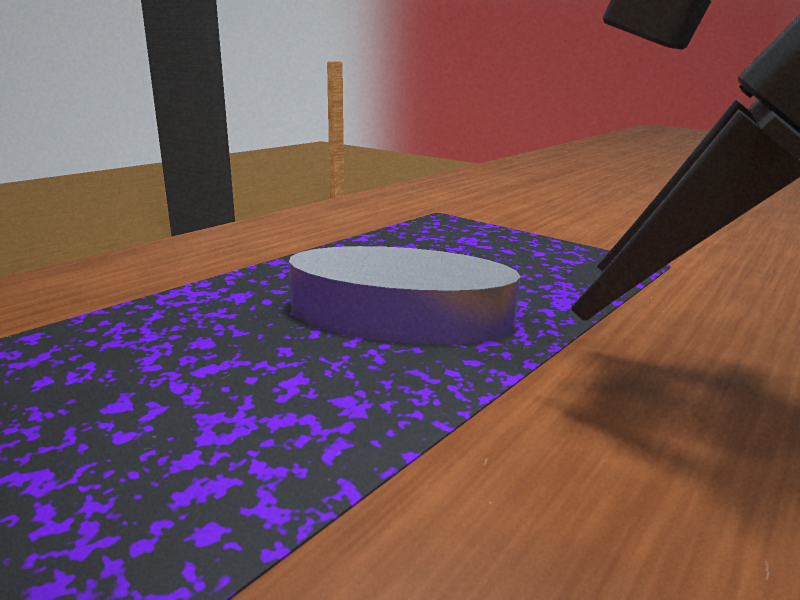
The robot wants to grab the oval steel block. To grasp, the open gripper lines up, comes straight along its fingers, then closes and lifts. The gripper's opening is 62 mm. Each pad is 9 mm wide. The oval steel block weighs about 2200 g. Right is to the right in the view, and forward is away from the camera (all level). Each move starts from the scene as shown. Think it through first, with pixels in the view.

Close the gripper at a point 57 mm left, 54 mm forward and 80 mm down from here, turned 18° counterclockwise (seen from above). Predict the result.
Open fingertips: [454, 400] and [460, 351]
Their height above the table: -32 mm
Way in: a finger hits the table at [506, 356].
Answer: A finger hits the table on the way in.

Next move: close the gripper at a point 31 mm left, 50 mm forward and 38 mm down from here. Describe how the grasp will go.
Open fingertips: [488, 337] and [520, 300]
Their height above the table: 10 mm
Way in: clear.
The fingers overlap it by 14 mm from their tips.
They meet a corner or a slope.
That's too steep for friction to hold.
Answer: It slips out as the fingers close.
